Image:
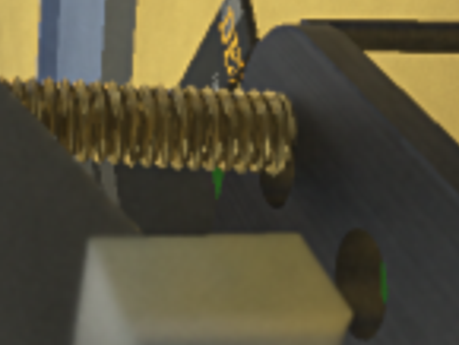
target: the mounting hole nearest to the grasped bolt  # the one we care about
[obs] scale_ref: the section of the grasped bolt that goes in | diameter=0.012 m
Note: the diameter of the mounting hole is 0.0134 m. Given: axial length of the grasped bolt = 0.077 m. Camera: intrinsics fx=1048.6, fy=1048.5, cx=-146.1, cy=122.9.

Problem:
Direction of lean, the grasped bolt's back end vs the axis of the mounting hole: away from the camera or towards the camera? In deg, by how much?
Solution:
Towards, 2°
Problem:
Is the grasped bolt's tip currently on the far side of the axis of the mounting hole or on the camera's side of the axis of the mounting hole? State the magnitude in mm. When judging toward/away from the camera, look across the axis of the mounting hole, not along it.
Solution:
Camera's side, 2.7 mm
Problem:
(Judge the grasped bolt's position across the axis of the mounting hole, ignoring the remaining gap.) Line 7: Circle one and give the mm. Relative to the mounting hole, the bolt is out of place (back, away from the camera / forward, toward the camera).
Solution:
Forward, toward the camera, 2.7 mm
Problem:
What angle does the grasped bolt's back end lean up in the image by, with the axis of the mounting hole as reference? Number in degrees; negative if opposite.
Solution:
3
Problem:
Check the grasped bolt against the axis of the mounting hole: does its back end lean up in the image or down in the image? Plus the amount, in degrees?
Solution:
Up, 3°
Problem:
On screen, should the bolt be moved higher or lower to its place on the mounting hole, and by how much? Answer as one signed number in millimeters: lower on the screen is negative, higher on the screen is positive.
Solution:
-4.2 mm
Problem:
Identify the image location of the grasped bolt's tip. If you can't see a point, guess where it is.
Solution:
x=279, y=133
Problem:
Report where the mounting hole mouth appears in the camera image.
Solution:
x=275, y=163
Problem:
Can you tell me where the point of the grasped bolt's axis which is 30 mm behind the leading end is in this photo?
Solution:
x=71, y=120
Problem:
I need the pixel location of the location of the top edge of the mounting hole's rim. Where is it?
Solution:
x=275, y=116
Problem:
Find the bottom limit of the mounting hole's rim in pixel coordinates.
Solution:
x=275, y=209
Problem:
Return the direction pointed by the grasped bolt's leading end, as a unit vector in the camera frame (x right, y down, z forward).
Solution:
[1.00, 0.06, 0.03]
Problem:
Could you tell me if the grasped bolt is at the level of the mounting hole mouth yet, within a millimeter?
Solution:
Yes
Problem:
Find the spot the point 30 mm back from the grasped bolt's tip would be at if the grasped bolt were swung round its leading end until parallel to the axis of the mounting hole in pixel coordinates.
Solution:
x=68, y=130
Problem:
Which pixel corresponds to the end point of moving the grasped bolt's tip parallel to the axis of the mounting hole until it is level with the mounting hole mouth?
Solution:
x=283, y=133
